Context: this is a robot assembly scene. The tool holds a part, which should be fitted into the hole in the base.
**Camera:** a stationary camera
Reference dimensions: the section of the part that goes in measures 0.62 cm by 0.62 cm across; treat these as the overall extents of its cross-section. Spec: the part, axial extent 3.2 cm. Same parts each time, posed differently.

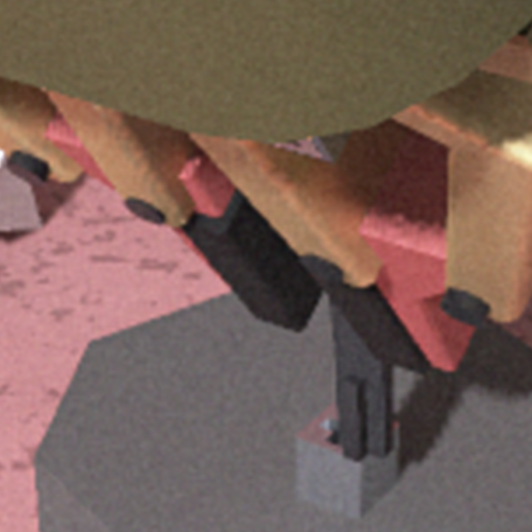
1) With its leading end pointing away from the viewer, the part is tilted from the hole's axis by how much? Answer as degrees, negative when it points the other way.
-1.2

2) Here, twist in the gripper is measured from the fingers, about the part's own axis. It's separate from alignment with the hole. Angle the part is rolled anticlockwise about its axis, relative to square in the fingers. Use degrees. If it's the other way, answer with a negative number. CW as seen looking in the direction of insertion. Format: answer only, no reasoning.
0.0

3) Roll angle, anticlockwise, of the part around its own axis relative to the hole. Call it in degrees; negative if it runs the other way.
0.0

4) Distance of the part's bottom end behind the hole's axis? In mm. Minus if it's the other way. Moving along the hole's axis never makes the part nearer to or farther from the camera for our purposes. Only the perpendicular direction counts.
-3.9

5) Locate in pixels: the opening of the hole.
(347, 430)

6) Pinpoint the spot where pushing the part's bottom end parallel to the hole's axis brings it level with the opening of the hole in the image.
(365, 449)

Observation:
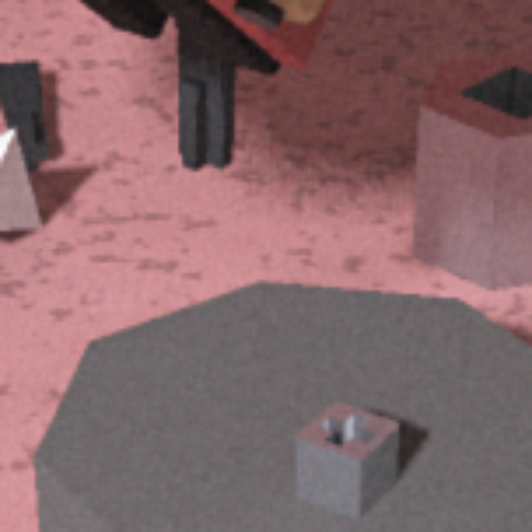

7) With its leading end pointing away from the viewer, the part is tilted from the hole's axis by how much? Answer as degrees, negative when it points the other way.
1.4

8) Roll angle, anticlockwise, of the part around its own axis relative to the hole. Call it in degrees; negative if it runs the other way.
-2.0

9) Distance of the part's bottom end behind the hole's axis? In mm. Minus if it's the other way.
12.5

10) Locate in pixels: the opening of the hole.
(347, 430)

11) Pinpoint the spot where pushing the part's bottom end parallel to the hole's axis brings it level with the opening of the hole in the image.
(209, 371)

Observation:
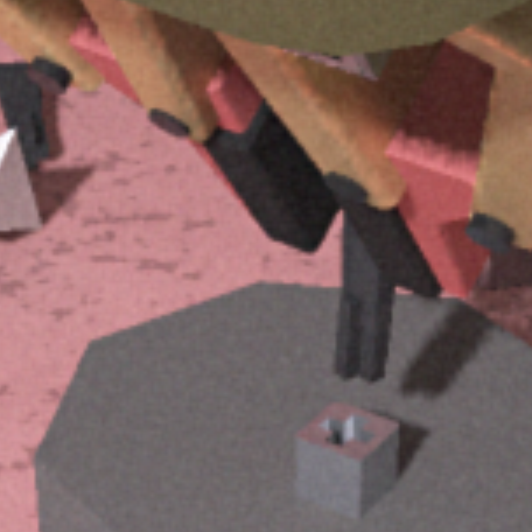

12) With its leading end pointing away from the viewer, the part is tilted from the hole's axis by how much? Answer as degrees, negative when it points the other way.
1.7

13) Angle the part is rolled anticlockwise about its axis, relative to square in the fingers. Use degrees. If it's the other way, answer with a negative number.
-19.7

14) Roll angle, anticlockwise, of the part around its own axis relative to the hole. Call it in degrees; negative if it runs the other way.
-19.7

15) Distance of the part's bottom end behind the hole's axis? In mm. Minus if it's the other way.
1.6

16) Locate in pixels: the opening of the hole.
(347, 430)

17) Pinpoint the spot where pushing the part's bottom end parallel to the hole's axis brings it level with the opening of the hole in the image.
(358, 422)

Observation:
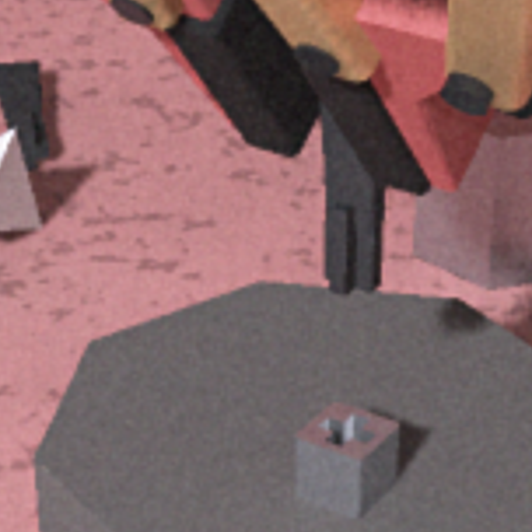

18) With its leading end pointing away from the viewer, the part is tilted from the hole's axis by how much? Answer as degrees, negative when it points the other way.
0.0

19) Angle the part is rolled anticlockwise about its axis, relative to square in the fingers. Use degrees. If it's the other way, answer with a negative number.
0.0

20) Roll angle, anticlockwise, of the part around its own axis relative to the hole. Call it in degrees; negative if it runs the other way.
0.0

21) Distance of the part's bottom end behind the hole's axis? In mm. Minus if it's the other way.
0.0

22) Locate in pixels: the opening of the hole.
(347, 430)

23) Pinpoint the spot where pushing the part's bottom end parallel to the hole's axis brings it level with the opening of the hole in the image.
(347, 430)

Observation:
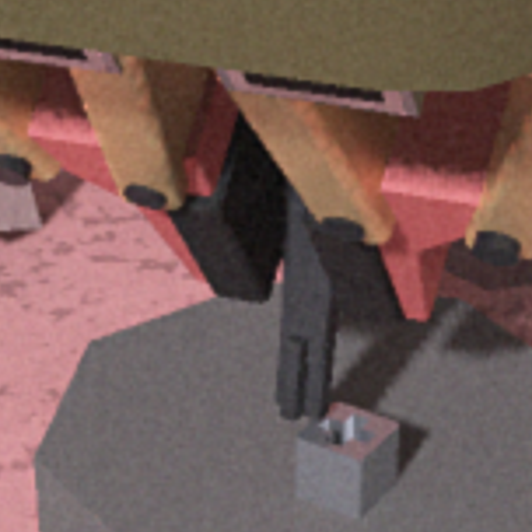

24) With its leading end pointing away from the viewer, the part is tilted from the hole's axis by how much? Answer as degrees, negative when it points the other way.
-2.4

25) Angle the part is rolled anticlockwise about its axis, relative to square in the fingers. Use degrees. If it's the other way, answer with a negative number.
-14.5

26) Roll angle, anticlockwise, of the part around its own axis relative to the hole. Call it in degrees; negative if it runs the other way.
-0.7

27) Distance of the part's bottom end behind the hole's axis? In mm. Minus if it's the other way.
3.3

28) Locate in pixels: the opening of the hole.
(347, 430)

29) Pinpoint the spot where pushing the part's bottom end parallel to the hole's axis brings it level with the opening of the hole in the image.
(301, 413)

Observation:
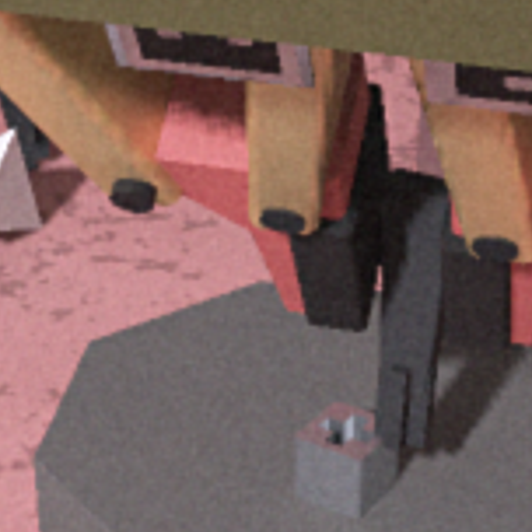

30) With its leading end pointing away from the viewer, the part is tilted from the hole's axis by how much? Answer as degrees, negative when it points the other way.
-1.8

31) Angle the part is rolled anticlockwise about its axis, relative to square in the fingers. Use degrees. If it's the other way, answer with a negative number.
-13.3

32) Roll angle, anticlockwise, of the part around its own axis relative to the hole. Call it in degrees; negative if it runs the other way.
7.2

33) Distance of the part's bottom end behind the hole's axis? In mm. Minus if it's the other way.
-1.7

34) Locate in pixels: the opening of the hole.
(347, 430)

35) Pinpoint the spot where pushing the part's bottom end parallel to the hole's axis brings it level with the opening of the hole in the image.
(401, 439)

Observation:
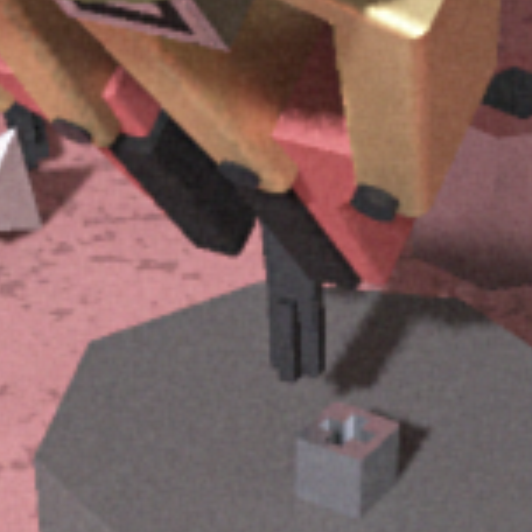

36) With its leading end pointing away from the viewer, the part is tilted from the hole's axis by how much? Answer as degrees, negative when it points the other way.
-1.3

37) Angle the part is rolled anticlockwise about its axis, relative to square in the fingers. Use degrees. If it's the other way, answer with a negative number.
7.2

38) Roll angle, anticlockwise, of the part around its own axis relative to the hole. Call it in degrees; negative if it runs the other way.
7.2

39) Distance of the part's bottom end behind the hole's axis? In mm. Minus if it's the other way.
6.8

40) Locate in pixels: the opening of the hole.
(347, 430)

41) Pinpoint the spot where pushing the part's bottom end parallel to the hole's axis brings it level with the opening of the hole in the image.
(297, 397)
